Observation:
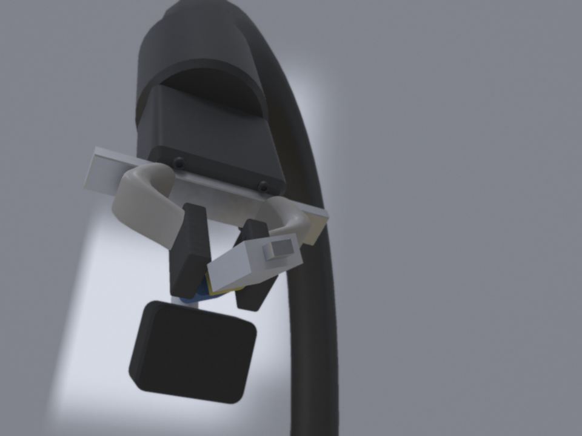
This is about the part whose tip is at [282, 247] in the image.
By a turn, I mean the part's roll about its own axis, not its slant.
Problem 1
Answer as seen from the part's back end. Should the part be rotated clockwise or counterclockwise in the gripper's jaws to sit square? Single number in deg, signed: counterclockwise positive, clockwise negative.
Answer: +21

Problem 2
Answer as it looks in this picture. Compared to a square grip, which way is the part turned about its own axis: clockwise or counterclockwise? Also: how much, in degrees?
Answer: counterclockwise, 21 deg

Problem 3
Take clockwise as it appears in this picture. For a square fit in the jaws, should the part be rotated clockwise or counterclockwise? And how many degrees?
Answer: clockwise, 21 deg

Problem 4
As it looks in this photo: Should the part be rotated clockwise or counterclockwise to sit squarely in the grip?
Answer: clockwise
